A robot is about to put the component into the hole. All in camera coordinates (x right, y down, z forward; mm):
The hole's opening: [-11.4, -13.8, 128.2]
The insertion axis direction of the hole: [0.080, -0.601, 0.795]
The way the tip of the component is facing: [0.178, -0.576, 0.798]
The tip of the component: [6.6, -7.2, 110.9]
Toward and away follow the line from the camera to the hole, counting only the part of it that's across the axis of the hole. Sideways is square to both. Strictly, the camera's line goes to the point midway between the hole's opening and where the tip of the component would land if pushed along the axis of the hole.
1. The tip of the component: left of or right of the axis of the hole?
right

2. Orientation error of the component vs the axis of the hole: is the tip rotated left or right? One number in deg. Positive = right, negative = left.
5.8

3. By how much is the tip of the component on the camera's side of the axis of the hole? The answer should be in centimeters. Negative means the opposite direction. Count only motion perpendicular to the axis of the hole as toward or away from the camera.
0.82
